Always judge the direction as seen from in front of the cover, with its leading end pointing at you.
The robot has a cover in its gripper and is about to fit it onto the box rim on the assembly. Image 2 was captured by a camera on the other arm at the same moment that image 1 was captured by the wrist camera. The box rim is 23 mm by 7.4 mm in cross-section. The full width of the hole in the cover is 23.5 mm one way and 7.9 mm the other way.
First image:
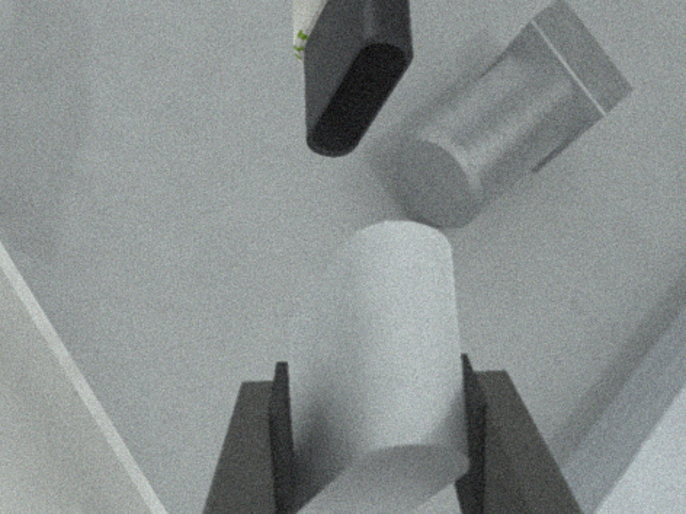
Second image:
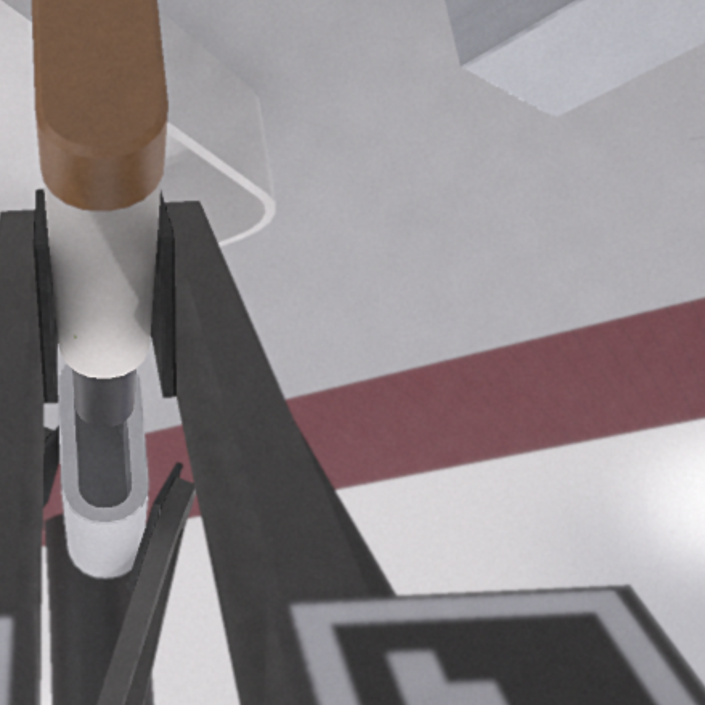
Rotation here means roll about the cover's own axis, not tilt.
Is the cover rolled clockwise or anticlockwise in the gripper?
anticlockwise
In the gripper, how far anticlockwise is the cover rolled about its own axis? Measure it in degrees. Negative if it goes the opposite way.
25
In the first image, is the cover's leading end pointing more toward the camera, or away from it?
away
